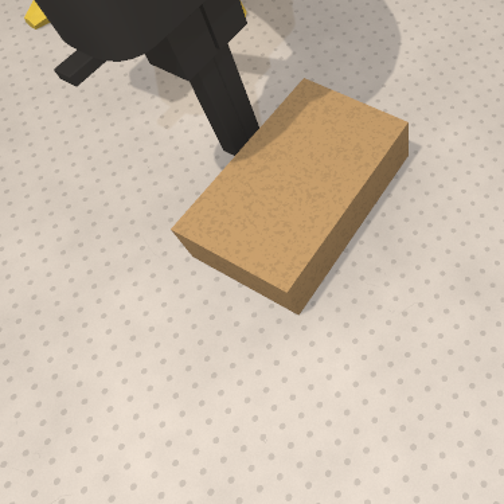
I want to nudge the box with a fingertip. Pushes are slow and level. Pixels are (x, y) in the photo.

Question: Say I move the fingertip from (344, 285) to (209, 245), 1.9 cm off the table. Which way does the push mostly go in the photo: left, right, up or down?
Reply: left

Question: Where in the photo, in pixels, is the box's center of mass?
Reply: (301, 188)

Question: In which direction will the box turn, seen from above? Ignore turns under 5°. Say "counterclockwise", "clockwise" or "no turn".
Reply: clockwise
